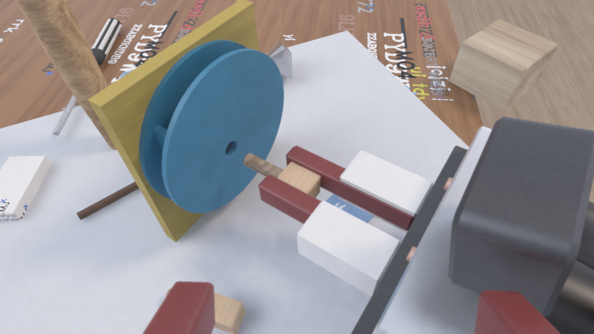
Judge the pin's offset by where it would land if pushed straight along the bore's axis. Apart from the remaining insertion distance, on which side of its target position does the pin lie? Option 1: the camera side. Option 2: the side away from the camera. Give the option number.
1
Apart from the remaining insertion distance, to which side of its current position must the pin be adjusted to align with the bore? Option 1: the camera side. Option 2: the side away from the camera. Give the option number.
2
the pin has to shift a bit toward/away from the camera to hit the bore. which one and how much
away, 1.4 mm
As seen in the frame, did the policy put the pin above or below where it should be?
Below
